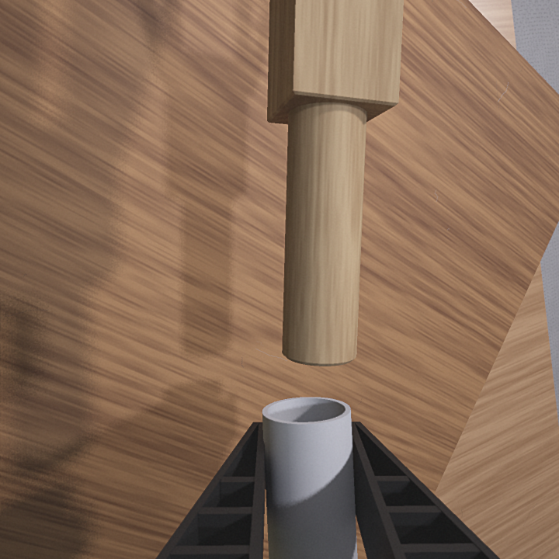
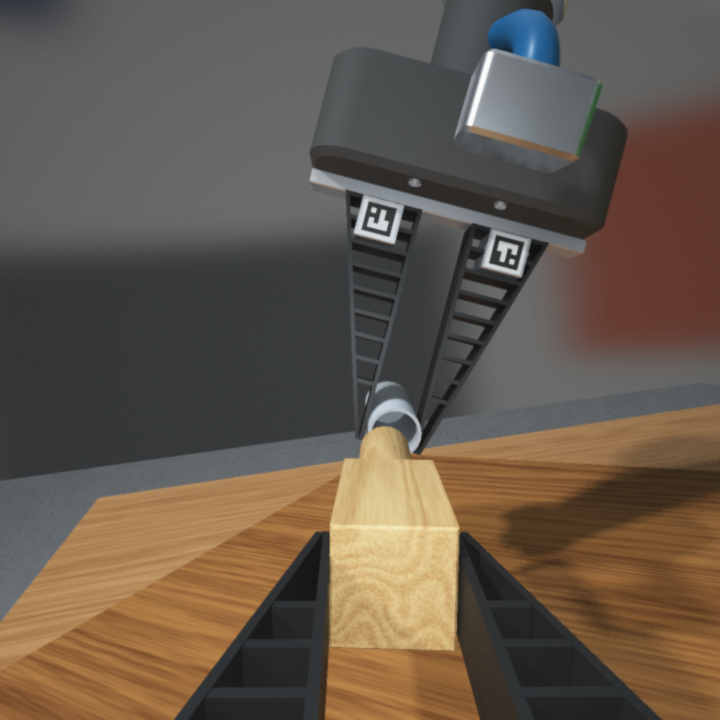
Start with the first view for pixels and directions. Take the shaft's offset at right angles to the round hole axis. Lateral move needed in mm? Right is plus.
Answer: -4 mm
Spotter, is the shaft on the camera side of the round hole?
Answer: No
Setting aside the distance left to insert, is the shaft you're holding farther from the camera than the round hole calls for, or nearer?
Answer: Farther
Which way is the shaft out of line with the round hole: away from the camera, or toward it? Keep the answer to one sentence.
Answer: It is out of line away from the camera.
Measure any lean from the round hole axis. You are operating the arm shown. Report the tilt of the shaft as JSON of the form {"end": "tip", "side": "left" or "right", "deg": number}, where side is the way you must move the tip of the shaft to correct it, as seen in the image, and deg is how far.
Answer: {"end": "tip", "side": "right", "deg": 4}
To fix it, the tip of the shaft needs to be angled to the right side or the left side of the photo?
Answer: It needs to be angled to the right side.
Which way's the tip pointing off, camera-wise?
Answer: Away from the camera.
